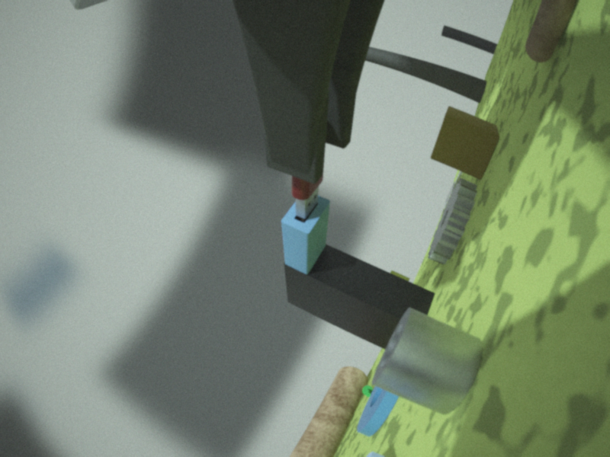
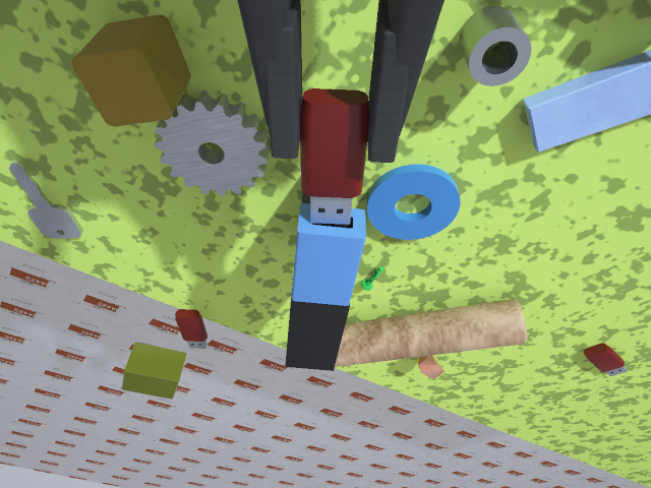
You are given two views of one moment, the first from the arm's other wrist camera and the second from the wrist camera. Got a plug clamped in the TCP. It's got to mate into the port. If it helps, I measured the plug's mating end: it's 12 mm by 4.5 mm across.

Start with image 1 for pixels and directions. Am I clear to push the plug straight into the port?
Not yet. Tilt the plug's back end 5 deg toward the camera, pivoting on its tip. Move the plug 1 mm toward the camera. Then push it straight in.
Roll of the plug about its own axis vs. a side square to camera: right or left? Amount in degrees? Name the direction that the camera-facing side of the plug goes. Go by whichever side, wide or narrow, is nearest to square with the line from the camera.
left, 27 deg
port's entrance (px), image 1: [306, 210]
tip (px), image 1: [306, 208]
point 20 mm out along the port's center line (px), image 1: [306, 177]
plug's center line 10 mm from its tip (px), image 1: [307, 191]
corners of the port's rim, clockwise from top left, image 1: [308, 198], [318, 203], [304, 223], [293, 218]
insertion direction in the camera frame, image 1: [-0.01, 0.59, 0.80]
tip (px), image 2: [330, 219]
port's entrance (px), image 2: [332, 220]
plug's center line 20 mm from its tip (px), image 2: [332, 167]
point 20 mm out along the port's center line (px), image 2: [341, 168]
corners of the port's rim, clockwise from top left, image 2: [312, 212], [352, 216], [353, 228], [311, 224]
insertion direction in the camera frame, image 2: [-0.11, 0.68, 0.73]
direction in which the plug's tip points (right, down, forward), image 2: [-0.02, 0.66, 0.75]
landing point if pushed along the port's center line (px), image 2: [330, 220]
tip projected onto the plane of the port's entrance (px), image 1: [306, 209]
